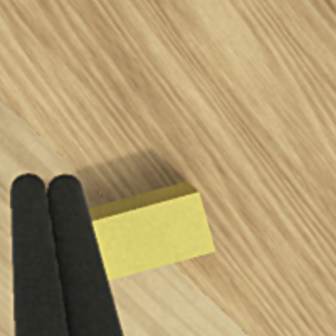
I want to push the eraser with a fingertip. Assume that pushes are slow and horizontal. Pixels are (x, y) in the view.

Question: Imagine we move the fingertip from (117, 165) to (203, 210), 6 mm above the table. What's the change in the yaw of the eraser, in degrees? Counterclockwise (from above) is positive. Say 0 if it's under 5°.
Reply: -22
